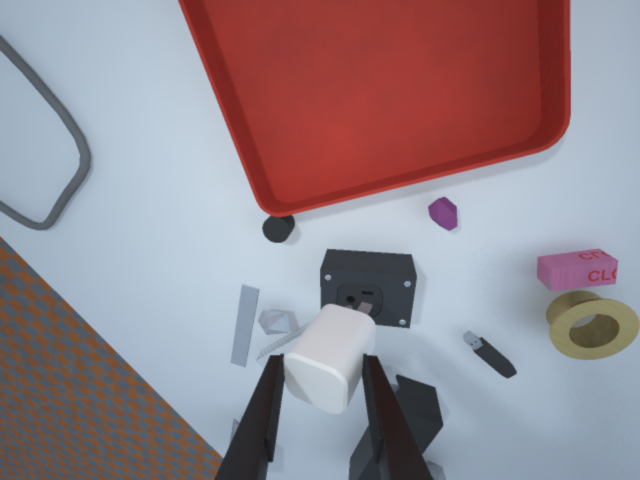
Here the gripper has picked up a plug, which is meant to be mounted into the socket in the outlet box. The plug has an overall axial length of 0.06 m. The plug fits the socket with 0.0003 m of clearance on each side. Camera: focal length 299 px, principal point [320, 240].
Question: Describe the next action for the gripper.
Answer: Tilt the plug's tail end 16.9° right, pivoting on its tip. Shift the plug 8.0 mm to the far side. Then guide it straight in.
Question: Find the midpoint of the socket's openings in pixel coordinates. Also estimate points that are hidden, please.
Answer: [359, 300]
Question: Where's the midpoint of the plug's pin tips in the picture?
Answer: [358, 310]
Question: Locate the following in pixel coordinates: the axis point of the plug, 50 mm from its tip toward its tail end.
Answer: [322, 370]
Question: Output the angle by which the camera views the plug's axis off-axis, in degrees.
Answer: 40.5°
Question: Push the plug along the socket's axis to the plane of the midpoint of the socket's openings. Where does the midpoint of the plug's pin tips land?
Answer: [360, 290]
